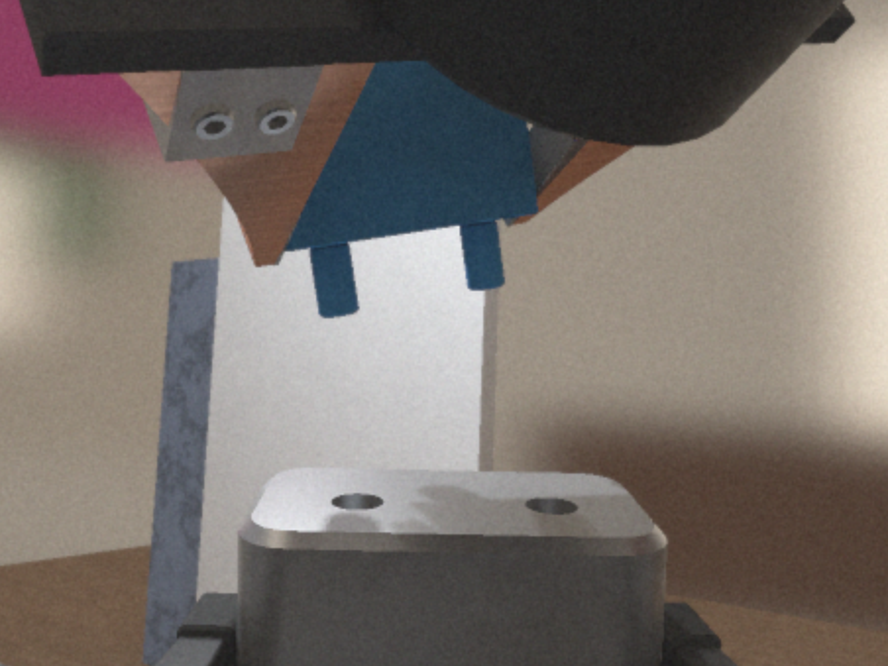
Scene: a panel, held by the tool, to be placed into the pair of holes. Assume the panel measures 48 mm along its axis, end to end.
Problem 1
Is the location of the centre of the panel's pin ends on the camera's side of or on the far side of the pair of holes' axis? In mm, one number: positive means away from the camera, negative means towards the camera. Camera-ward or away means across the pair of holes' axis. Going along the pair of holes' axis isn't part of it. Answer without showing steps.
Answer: 32.1
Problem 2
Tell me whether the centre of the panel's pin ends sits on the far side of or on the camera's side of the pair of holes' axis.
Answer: Far side
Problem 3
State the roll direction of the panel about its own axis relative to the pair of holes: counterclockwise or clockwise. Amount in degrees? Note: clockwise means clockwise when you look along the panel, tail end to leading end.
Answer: Counterclockwise, 20°
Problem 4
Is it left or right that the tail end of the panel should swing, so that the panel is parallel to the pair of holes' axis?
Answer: Right
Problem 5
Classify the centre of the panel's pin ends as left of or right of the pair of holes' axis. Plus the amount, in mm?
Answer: Left, 7.5 mm
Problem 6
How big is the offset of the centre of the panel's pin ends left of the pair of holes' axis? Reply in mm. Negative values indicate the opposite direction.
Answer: 7.5
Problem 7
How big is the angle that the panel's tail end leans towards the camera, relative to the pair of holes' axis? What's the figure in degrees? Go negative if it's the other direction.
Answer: 2
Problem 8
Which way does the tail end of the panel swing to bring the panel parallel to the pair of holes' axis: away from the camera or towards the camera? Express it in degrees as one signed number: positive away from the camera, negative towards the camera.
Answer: 2
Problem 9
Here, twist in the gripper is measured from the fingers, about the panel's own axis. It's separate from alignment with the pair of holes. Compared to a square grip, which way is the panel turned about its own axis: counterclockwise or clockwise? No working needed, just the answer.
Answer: Clockwise
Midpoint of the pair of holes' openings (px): (454, 503)
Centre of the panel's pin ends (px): (415, 301)
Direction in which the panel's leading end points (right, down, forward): [0.14, 0.98, 0.11]
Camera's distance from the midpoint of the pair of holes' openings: 13.5 cm
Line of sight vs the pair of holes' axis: 72°
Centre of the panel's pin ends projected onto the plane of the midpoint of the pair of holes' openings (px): (411, 449)
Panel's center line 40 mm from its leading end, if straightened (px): (420, 84)
